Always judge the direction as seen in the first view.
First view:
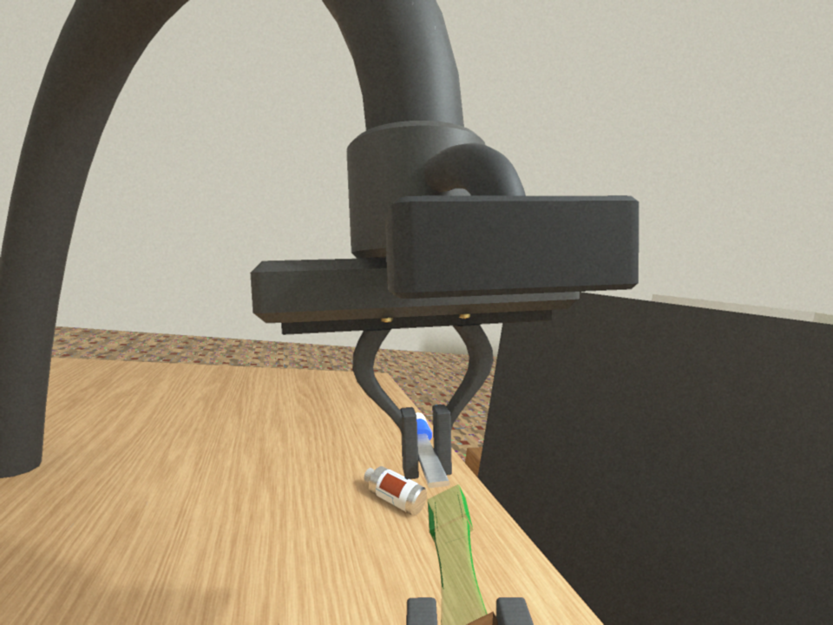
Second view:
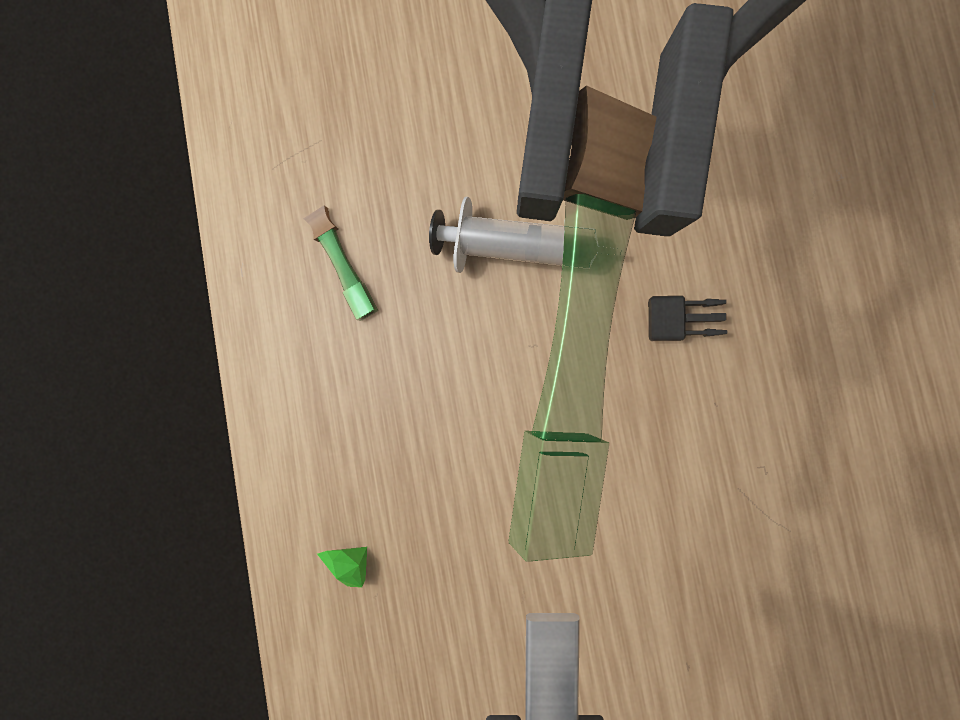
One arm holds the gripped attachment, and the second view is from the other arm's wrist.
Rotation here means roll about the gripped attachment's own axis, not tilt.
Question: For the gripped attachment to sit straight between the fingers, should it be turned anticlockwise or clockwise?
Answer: clockwise
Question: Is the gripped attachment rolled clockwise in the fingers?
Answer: no
